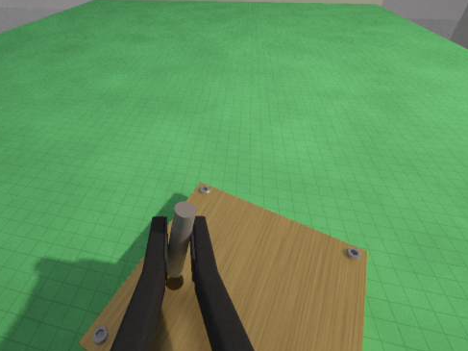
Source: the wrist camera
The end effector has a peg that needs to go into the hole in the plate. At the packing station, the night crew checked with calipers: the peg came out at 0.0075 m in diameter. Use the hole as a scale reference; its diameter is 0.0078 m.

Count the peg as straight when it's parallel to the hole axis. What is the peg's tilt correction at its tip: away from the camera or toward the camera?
The tip needs 3° away from the camera.
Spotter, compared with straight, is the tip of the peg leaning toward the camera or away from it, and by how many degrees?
Toward the camera, 3°
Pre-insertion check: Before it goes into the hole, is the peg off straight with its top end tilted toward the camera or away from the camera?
Its top end is tilted 3° away from the camera.
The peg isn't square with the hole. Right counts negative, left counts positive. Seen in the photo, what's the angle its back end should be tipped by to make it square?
8°
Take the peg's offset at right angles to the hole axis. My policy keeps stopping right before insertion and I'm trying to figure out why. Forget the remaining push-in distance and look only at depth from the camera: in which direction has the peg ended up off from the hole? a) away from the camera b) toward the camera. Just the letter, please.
a
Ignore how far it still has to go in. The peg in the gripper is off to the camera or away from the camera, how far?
Away from the camera, 1.7 mm.
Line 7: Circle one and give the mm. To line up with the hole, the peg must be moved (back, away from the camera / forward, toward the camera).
Forward, toward the camera, 1.7 mm
